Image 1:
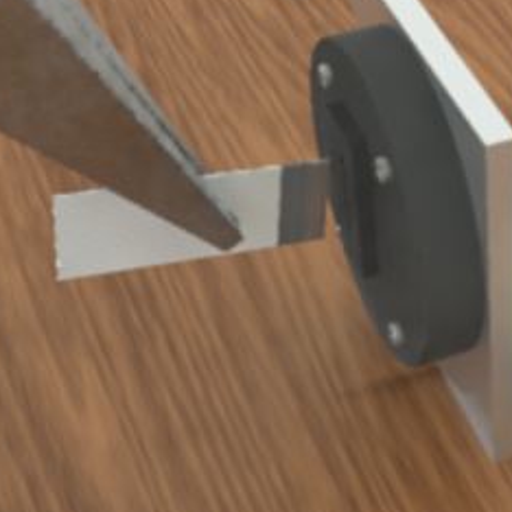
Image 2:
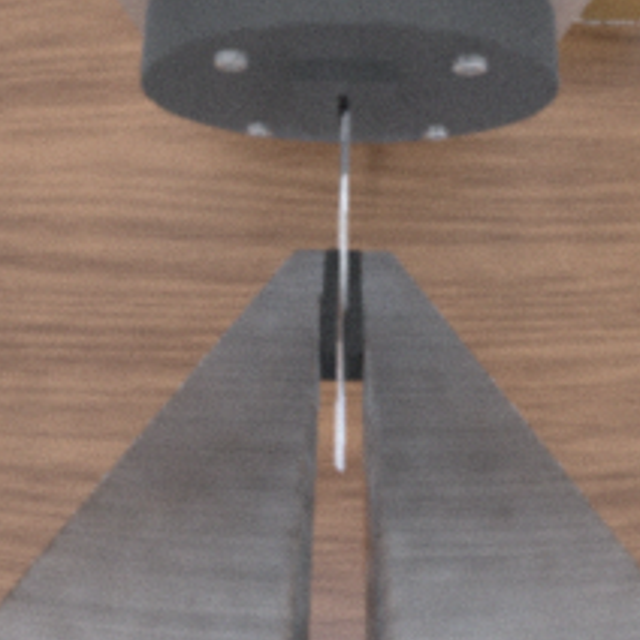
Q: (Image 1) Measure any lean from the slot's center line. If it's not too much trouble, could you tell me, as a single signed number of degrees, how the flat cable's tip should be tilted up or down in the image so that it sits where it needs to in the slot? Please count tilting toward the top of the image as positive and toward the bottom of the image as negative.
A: +6°
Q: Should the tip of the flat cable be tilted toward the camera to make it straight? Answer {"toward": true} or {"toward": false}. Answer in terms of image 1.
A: {"toward": true}
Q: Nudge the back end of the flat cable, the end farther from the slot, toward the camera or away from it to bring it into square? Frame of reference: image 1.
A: Away from it
